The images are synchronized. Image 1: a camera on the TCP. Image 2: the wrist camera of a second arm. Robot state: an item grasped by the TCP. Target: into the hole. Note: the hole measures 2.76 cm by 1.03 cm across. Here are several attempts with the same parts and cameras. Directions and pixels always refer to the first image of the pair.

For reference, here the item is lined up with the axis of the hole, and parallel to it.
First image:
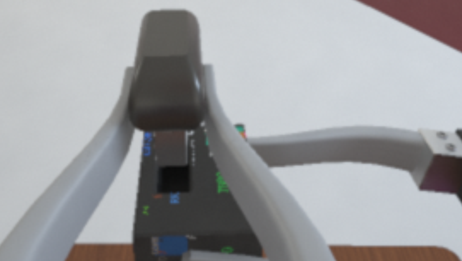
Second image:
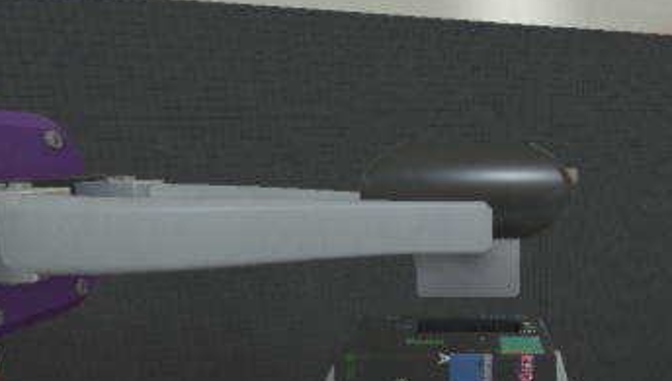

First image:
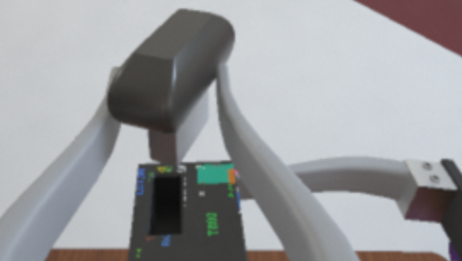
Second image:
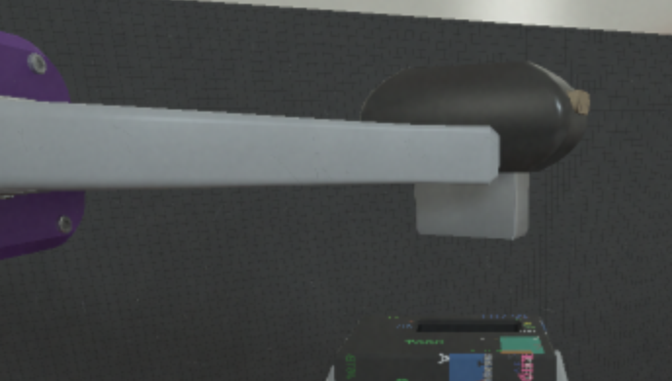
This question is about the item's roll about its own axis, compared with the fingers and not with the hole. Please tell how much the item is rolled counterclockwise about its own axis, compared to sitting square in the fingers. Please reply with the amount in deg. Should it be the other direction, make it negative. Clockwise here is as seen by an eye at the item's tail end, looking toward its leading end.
-23.6
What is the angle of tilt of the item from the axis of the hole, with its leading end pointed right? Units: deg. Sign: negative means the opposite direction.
0.0
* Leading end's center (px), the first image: (181, 139)
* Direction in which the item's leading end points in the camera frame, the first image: [0.02, 0.88, 0.47]

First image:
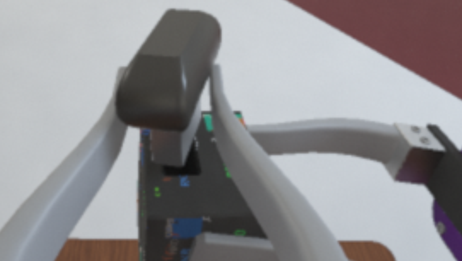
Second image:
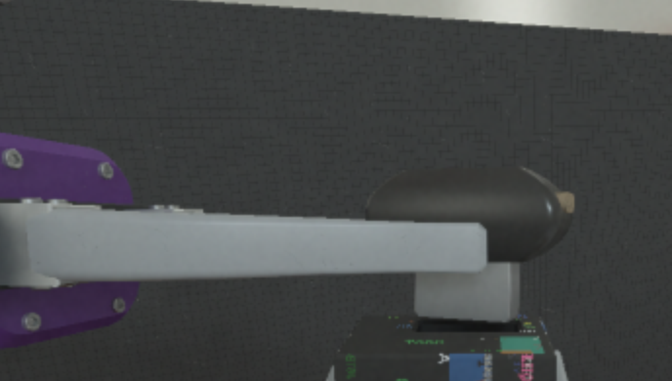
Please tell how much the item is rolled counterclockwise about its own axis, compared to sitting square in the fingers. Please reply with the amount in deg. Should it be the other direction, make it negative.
-14.0
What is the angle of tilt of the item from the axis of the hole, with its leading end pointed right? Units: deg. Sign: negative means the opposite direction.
6.2
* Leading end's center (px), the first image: (178, 139)
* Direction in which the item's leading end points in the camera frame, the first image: [0.02, 0.89, 0.46]

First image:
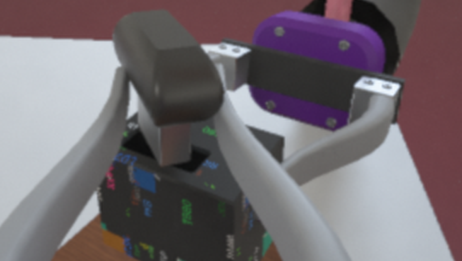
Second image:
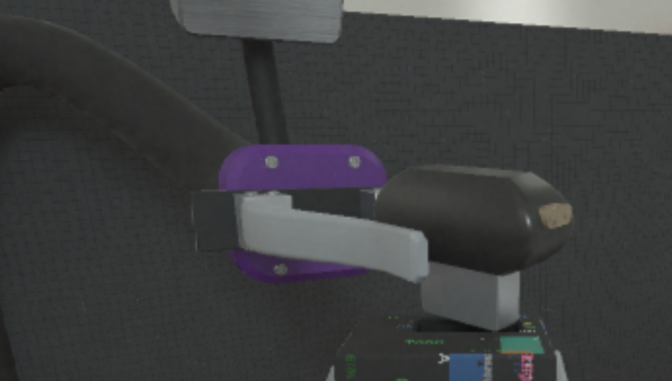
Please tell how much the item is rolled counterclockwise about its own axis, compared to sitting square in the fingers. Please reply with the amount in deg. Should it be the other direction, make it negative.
18.9
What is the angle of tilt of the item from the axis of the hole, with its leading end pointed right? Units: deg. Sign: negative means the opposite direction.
-3.0
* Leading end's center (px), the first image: (162, 141)
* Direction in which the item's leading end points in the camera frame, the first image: [-0.02, 0.92, 0.39]

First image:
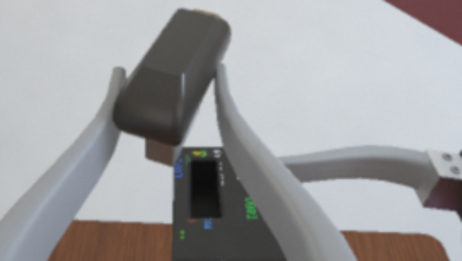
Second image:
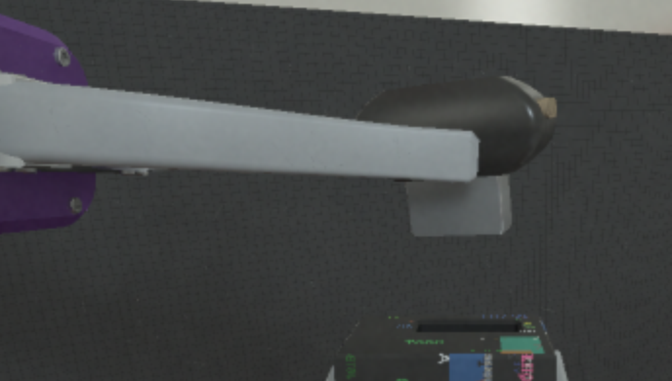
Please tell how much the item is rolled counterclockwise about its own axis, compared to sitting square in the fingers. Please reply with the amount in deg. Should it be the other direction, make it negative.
-19.7
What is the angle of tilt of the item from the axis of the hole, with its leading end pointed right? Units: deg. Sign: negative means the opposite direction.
-3.4
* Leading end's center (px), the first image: (173, 135)
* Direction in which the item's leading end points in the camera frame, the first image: [-0.08, 0.80, 0.59]

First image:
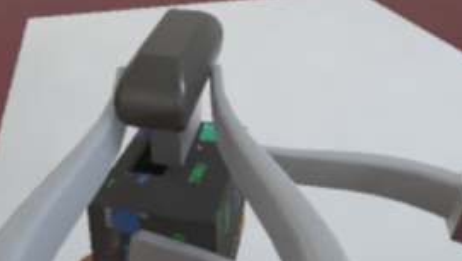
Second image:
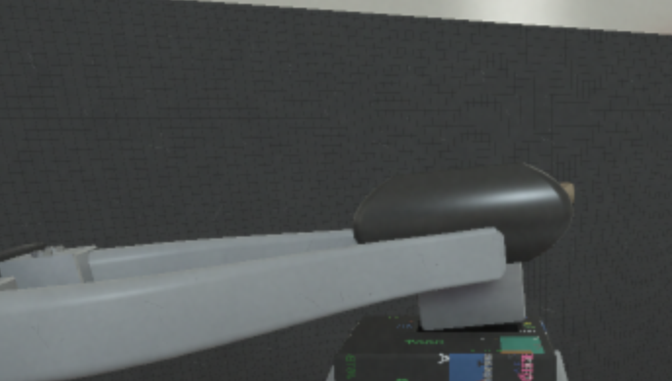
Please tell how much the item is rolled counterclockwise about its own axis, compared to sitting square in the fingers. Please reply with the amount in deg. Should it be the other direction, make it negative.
-15.1
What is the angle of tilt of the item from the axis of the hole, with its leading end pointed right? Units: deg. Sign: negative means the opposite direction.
1.2
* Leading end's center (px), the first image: (178, 139)
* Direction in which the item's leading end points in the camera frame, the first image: [0.02, 0.89, 0.46]
